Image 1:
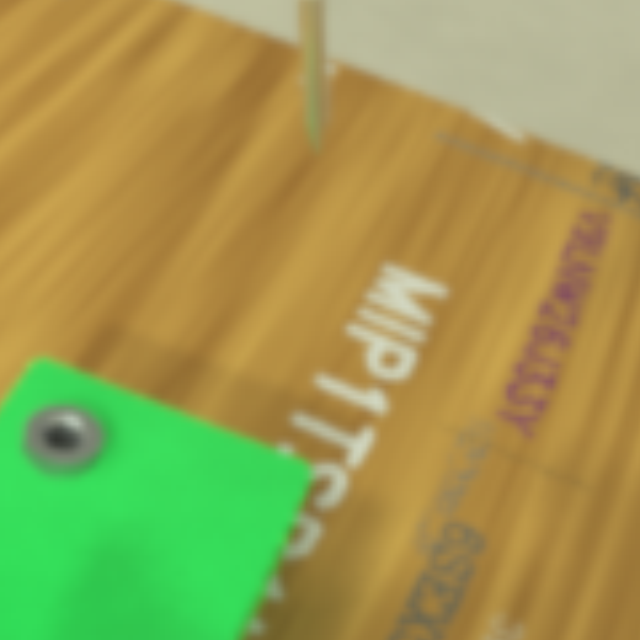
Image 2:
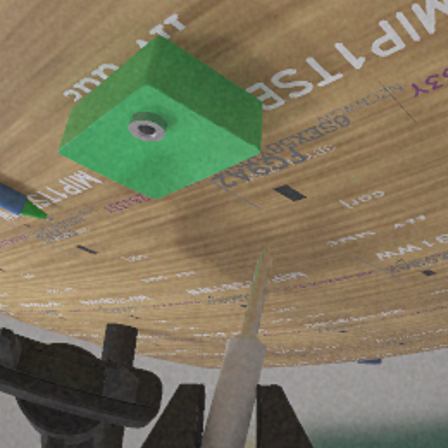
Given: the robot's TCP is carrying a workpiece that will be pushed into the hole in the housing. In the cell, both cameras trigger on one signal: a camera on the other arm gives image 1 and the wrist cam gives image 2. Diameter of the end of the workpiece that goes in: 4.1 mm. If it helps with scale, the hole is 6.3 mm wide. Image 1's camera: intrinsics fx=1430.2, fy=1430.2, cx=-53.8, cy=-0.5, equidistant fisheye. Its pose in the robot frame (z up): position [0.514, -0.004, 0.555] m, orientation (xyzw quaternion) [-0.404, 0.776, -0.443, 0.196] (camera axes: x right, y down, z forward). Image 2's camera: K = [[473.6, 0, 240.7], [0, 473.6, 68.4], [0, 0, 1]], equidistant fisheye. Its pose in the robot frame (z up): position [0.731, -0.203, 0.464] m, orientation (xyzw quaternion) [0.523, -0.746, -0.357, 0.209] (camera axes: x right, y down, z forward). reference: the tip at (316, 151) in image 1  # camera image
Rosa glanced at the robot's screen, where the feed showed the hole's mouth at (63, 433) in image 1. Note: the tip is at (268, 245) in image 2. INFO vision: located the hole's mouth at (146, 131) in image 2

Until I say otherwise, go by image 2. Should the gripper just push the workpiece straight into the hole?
No. Swing the workpiece's back end 10° to the right and 11° away from the viewer, pivoting on its tip. Move the workpiece 41 mm to the left and 18 mm away from the viewer. Then slide it straight in.
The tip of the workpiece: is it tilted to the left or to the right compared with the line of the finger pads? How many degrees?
right, 11°
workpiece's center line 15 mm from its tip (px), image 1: (314, 67)
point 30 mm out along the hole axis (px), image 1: (85, 303)
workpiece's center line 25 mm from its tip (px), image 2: (250, 327)
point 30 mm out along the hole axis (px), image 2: (130, 210)
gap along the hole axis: 43 mm
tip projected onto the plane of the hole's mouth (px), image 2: (272, 117)
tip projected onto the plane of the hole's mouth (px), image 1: (266, 337)
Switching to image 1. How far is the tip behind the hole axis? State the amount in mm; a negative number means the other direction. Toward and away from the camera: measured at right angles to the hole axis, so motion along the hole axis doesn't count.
+33
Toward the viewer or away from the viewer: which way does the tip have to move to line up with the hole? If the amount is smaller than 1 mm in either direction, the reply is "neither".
toward
